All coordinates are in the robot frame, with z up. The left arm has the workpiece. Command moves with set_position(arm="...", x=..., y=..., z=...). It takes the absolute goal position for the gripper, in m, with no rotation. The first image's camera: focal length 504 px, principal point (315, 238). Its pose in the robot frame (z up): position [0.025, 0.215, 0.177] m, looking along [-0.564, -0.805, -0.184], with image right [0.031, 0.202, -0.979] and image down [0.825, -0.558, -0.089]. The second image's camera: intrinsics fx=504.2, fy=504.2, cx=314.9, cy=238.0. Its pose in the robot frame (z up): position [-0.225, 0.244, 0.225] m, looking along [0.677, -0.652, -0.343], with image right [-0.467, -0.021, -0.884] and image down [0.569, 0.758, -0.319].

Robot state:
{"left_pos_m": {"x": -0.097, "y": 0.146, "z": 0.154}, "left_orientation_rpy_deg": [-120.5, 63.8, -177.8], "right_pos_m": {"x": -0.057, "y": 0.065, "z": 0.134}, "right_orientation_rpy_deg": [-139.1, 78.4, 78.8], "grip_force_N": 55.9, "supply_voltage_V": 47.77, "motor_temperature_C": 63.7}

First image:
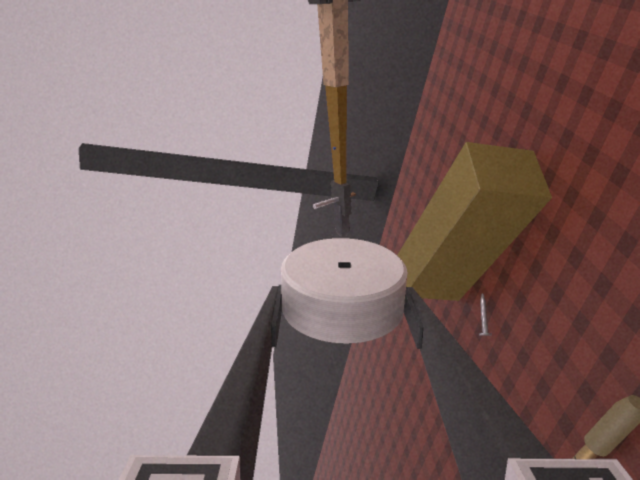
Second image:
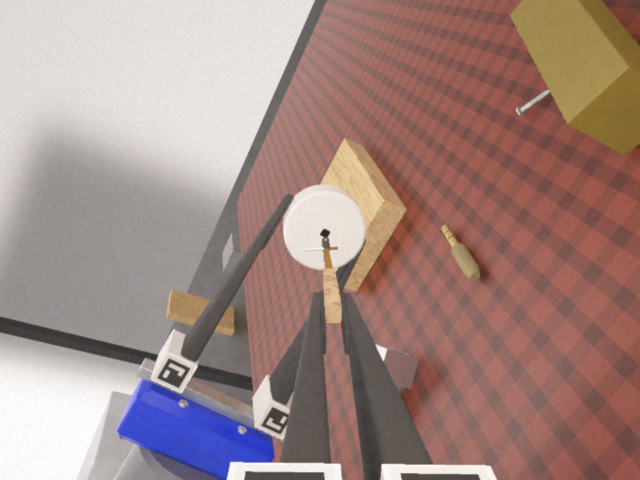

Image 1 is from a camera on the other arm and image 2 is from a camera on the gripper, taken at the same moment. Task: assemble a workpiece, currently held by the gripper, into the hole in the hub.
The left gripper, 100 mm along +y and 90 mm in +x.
set_position(arm="left", x=-0.007, y=0.246, z=0.154)

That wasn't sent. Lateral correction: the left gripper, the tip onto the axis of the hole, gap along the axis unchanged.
set_position(arm="left", x=-0.097, y=0.146, z=0.153)
